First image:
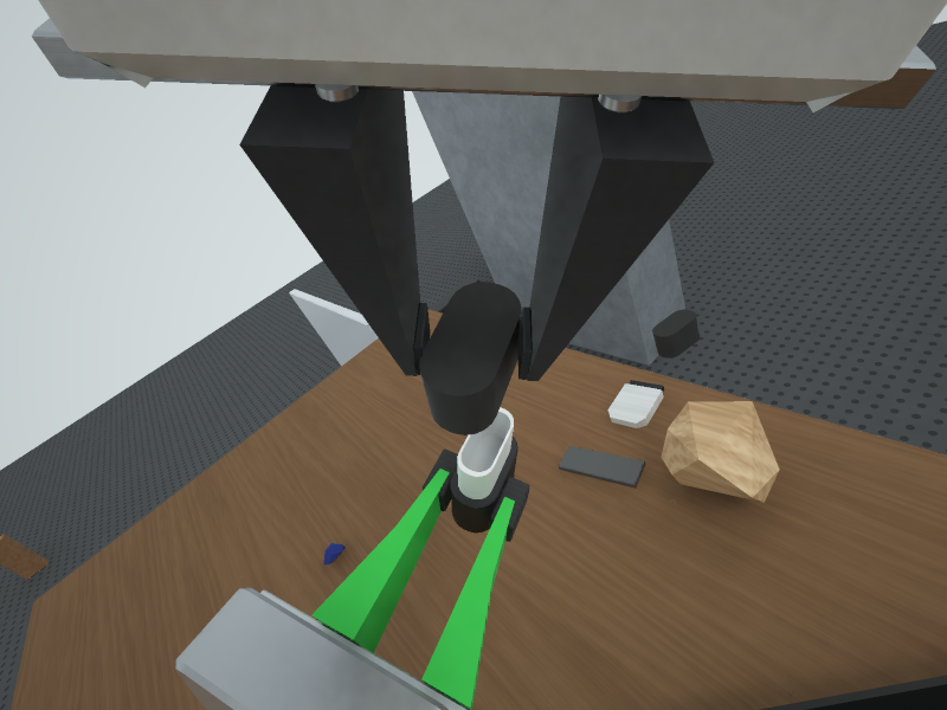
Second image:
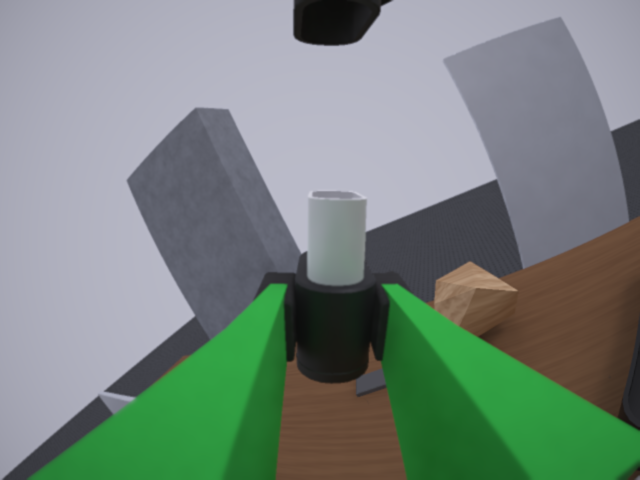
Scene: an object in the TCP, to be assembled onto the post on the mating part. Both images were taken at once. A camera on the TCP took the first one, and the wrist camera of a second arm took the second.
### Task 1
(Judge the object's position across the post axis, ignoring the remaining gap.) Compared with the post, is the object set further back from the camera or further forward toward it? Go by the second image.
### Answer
Further forward

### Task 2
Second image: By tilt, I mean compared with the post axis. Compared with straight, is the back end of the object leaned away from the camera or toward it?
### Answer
Toward the camera

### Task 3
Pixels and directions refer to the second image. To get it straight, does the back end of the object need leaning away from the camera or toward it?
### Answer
Away from the camera

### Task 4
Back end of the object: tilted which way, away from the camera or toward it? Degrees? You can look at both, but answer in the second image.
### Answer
Toward the camera, 6.8°

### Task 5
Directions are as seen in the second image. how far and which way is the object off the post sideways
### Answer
1 mm left
